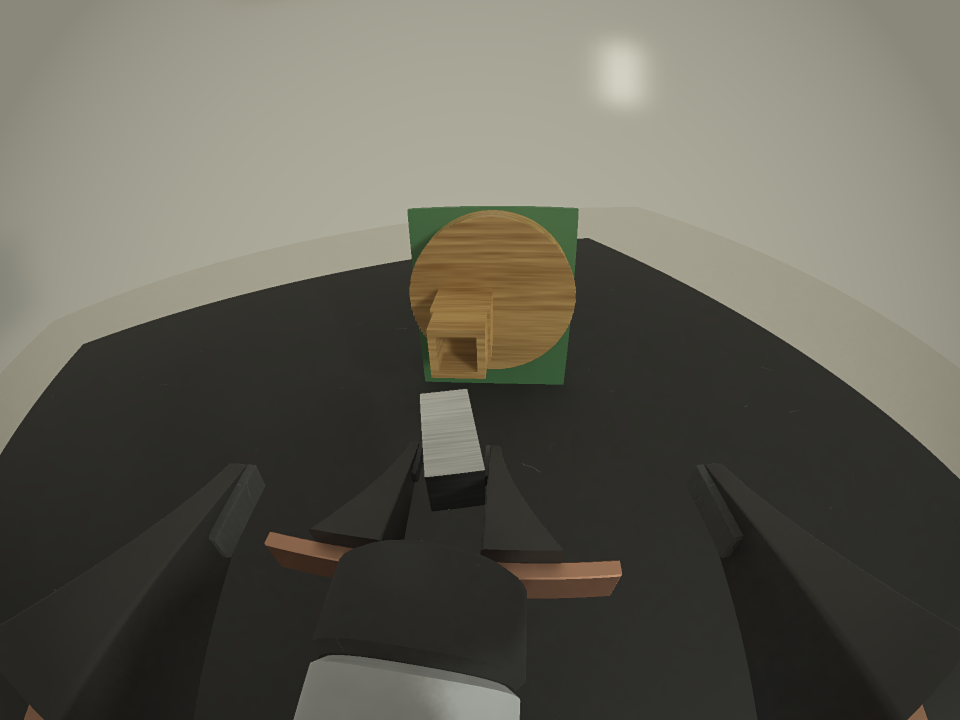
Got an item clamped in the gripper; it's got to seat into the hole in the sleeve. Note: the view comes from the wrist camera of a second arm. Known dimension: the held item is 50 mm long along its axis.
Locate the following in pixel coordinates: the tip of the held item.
(445, 409)
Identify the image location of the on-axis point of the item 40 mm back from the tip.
(454, 472)
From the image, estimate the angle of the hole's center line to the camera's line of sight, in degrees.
33°
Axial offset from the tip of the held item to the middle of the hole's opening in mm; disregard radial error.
46.3 mm
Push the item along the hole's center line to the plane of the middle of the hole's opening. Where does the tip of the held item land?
(456, 357)
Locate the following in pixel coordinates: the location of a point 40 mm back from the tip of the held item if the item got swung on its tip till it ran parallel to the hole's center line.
(431, 473)
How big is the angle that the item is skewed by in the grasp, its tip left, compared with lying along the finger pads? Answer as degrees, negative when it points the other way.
13
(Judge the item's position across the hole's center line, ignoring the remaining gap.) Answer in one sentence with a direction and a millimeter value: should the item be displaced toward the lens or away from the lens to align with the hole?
It should be displaced 1.7 mm toward the lens.
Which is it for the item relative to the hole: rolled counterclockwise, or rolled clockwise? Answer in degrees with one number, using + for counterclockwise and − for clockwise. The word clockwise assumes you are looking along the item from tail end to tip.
0
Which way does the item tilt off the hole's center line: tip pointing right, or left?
Left
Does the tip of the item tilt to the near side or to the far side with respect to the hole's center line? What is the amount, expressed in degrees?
Far side, 3°
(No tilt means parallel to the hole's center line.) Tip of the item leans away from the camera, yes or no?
Yes
